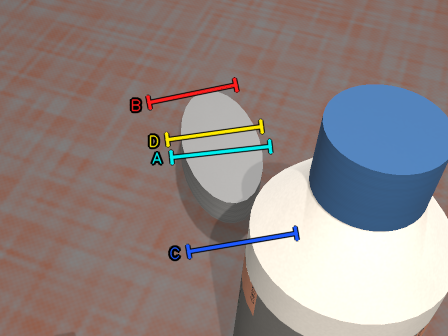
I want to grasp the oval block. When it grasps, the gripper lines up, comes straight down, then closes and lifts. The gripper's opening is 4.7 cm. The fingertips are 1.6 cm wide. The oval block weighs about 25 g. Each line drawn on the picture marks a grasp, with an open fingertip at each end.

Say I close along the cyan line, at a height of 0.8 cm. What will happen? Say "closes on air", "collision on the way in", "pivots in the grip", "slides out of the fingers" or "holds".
holds
